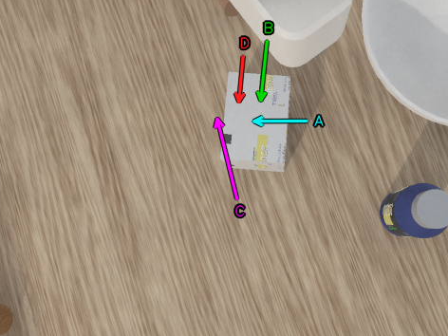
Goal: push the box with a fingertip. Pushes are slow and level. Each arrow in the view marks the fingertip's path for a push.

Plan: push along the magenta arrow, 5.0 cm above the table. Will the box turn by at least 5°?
Yes

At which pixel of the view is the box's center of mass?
(258, 124)

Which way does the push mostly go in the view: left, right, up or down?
up

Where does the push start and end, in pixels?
From (236, 198) to (217, 118)
